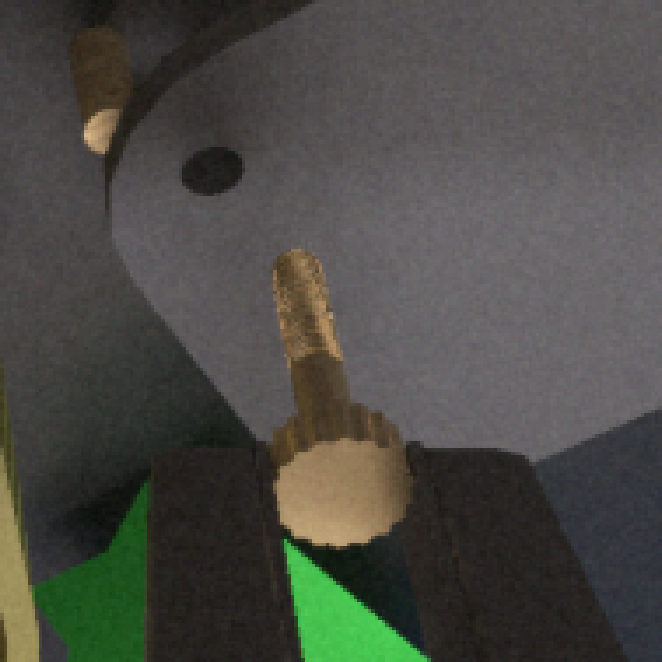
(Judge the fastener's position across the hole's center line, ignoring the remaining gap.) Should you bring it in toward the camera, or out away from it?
In toward the camera
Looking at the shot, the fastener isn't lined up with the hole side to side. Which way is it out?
Right
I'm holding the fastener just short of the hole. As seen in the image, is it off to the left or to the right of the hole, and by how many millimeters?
To the right, 4 mm
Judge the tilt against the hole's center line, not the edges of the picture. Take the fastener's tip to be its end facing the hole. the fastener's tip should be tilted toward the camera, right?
yes
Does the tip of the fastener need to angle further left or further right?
Further left
